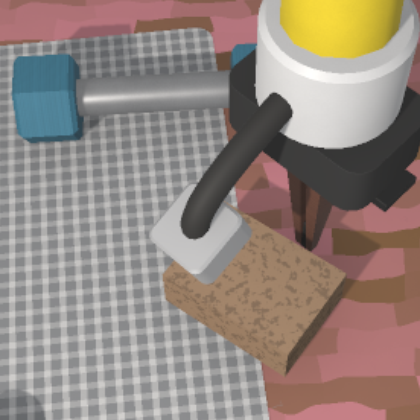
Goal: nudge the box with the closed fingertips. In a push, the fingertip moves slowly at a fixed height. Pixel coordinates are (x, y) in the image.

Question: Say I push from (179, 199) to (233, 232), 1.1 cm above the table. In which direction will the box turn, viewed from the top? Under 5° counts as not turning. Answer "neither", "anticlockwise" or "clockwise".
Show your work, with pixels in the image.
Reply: In the image, it goes mostly right.
The center of mass is at (253, 287).
The push's line passes above the center of mass.
Pushing right, above the center of mass, turns it clockwise.
Answer: clockwise
